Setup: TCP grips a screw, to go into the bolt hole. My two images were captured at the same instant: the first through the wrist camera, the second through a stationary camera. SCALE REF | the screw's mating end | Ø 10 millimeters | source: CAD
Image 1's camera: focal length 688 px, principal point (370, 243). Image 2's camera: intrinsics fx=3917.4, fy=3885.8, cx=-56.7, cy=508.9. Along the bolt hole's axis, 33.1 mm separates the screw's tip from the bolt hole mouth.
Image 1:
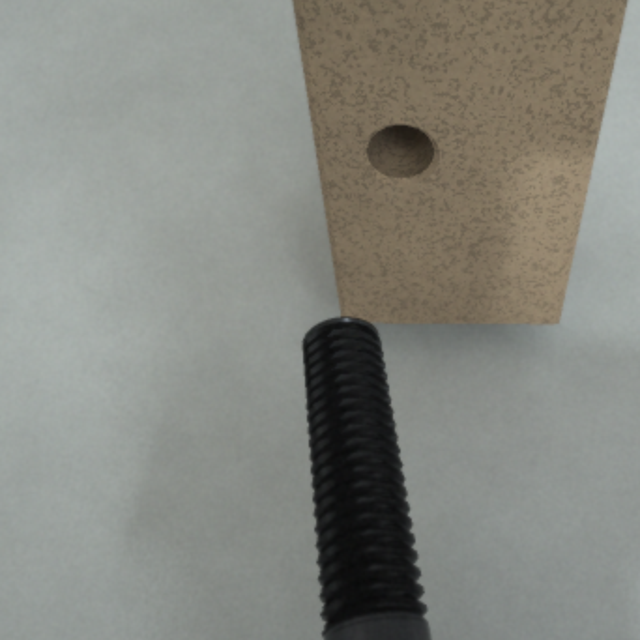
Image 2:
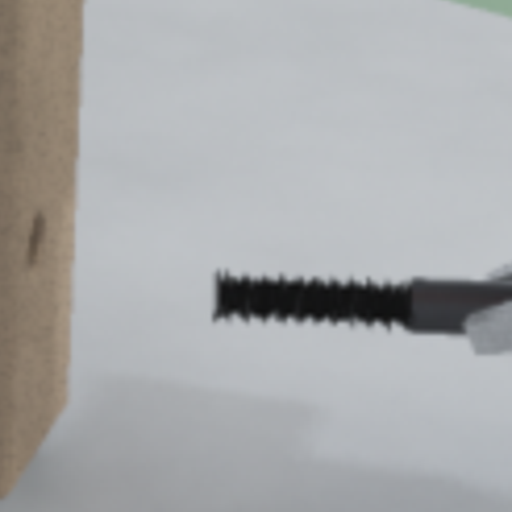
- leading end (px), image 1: (340, 339)
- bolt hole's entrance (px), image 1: (400, 156)
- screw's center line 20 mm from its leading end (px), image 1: (359, 492)
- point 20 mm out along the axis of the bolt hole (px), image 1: (396, 249)
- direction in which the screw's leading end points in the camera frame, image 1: [-0.13, -0.70, 0.71]
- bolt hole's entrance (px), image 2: (36, 245)
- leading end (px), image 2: (214, 296)
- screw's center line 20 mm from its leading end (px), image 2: (332, 301)
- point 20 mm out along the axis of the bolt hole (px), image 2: (149, 259)
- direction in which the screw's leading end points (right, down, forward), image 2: [-1.00, -0.05, 0.08]
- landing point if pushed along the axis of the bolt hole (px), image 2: (26, 272)
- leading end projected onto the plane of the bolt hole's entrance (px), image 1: (359, 169)
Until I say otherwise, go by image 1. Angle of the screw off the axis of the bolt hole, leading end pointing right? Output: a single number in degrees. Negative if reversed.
-11
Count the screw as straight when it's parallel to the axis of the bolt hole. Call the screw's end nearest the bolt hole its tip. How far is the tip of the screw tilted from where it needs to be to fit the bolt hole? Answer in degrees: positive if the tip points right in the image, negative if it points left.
-11°
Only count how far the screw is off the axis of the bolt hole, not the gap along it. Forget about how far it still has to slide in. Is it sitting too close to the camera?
No
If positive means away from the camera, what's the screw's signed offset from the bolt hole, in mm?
+3.4 mm
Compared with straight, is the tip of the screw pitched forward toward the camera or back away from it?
The tip is pitched back away from the camera.
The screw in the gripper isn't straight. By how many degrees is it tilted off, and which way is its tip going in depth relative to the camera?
2°, tip away from the camera
